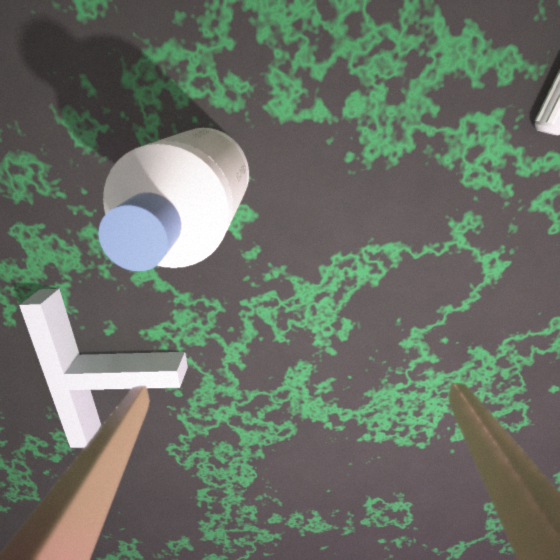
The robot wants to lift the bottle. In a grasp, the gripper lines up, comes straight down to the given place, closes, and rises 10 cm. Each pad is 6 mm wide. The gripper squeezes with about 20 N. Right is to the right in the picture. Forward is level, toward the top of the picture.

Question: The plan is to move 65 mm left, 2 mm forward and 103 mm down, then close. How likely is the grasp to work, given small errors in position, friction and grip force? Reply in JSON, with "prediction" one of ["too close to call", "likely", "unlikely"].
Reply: {"prediction": "likely"}

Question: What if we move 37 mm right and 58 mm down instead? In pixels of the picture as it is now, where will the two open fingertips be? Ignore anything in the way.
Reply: [305, 285] and [498, 282]

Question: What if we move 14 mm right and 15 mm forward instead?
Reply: [203, 338] and [530, 334]

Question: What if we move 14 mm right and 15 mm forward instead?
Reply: [206, 339] and [533, 334]
